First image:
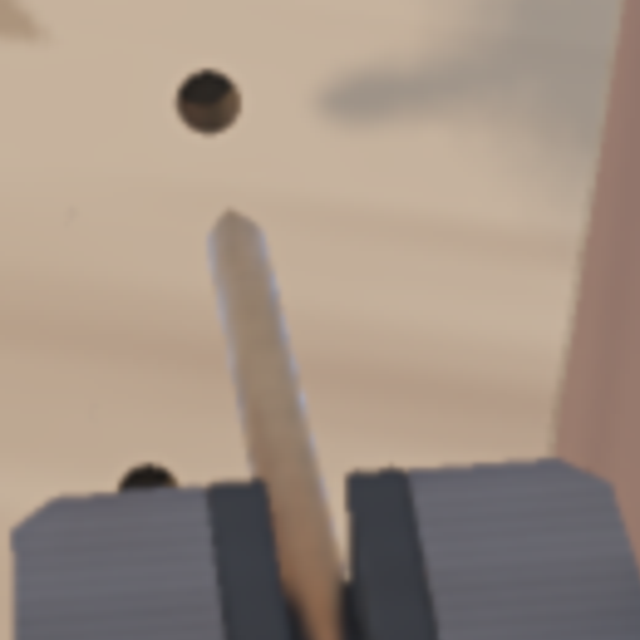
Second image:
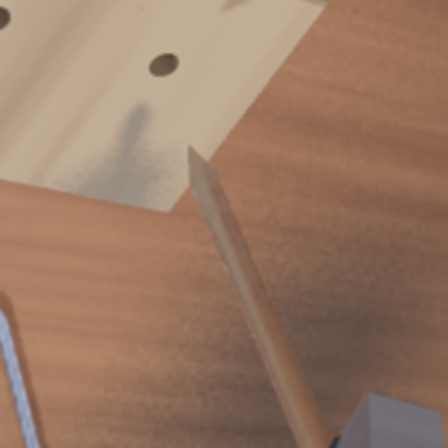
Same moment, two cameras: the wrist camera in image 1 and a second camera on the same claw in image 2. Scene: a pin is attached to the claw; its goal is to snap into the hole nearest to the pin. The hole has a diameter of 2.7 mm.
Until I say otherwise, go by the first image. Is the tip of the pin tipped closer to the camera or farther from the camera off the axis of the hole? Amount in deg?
0°

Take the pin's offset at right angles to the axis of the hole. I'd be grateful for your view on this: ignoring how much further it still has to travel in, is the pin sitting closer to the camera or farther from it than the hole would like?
farther

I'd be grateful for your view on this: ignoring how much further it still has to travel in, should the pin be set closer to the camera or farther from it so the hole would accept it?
closer
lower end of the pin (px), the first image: (229, 212)
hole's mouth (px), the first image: (208, 102)
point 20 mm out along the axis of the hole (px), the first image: (247, 289)
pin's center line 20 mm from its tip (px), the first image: (277, 432)
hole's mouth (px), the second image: (164, 65)
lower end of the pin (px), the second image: (189, 146)
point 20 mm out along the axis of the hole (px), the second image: (238, 236)
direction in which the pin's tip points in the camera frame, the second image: [-0.37, -0.63, 0.68]
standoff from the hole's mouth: 10.0 mm
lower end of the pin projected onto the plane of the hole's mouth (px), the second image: (154, 64)
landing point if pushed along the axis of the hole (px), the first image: (210, 123)
